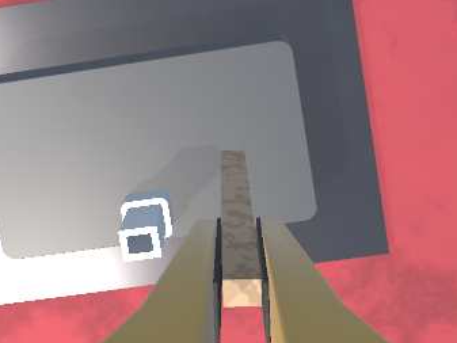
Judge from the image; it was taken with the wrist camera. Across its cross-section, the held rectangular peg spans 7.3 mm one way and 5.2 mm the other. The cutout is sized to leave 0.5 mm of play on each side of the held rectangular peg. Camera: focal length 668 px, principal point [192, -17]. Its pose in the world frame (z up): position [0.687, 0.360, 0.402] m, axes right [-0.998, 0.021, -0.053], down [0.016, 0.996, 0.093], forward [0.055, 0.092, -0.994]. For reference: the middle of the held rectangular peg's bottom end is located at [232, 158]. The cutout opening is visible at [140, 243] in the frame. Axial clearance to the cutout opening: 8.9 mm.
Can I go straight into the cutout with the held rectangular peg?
Not yet. Swing the held rectangular peg's rear end 2 deg away from the camera, pivoting on its tip. Turn it 7 deg counterclockwise, as seen from its rear end. Move the held rectangular peg 24.8 mm left and 36.4 mm away from the camera. Then push it straight in.

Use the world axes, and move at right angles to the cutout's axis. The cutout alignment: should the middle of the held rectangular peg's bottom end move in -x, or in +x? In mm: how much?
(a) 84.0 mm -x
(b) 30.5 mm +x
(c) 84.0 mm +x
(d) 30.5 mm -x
b

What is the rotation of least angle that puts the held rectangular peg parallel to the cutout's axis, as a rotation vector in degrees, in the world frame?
[-2, 1, 0]

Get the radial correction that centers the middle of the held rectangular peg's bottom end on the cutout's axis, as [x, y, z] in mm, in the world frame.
[30.5, 31.7, 0.0]

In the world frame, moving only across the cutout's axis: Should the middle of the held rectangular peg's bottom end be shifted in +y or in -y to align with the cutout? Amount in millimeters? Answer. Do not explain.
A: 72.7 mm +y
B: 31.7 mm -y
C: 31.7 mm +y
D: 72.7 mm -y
C
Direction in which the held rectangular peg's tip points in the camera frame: [0.04, -0.06, 1.00]
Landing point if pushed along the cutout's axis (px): [232, 148]
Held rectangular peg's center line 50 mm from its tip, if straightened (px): [234, 235]
